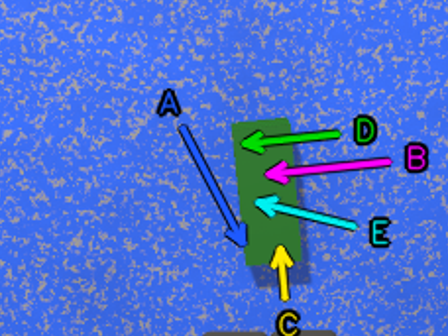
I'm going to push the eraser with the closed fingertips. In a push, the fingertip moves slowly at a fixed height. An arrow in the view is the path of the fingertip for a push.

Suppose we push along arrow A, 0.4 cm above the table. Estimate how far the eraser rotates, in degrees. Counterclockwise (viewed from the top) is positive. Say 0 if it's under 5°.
9
